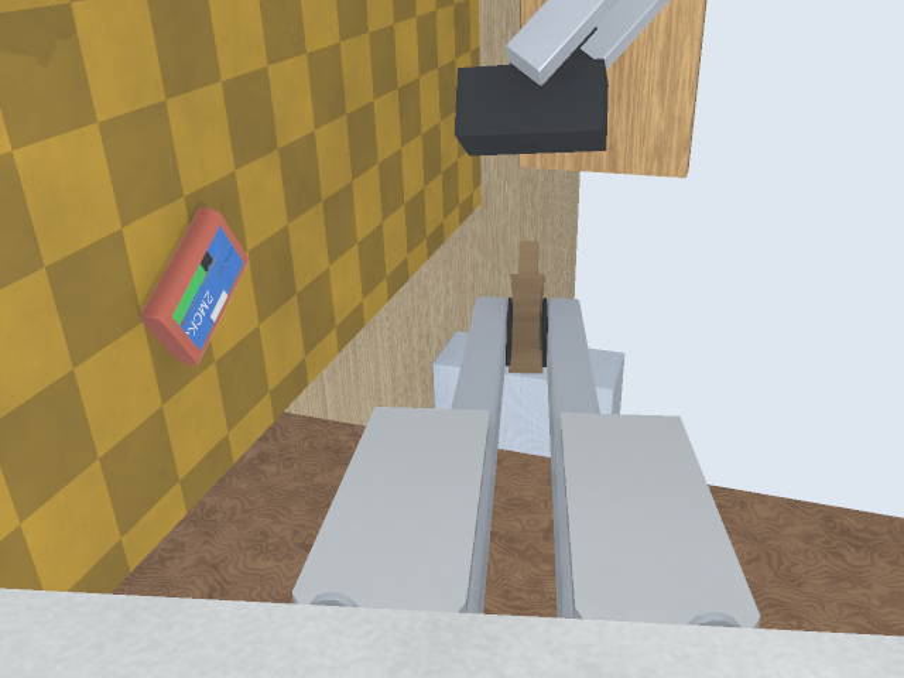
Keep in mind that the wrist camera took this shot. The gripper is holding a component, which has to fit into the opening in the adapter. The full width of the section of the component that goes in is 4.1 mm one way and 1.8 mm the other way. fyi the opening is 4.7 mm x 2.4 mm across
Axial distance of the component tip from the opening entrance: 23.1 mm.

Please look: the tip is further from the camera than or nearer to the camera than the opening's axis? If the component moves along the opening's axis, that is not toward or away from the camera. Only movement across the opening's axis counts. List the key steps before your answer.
Tip at [529, 241], opening at [527, 146]
Gap along the axis ≈ 23.1 mm
Pushed straight in, it lands at [532, 141]
Its miss has a component of 4.9 px nearer to the camera
Scale that way ≈ 1.49 px/mm
Offset = 4.9 / 1.49 = 3.3 mm
Answer: Nearer
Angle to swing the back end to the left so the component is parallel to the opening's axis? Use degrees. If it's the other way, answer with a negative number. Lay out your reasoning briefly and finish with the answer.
Tip at [529, 241]
20 mm back along its center line: [526, 330]
If it were straight, that would be at [525, 329]
The difference has a component of 1.3 px to the right
At about 4.5 px/mm, that's 1.3 / 4.5 = 0.3 mm
Its back end leans asin(0.3 / 20) = 1° that way, so its tip points to the left
Answer: 1
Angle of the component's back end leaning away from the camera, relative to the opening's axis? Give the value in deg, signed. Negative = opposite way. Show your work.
If it were straight, the component would be seen about 77° from end-on
It's seen about 81° from end-on
Its back end leans 81 - 77 = 4° further from the camera, so its tip points nearer to the camera
Answer: 4
